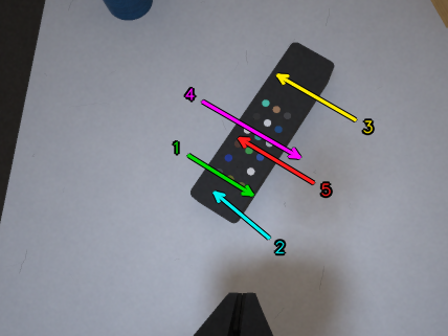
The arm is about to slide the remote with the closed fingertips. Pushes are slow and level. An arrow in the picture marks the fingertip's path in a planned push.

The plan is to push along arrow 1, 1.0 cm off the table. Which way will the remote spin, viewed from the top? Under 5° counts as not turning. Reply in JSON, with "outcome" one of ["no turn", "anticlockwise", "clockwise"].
{"outcome": "anticlockwise"}
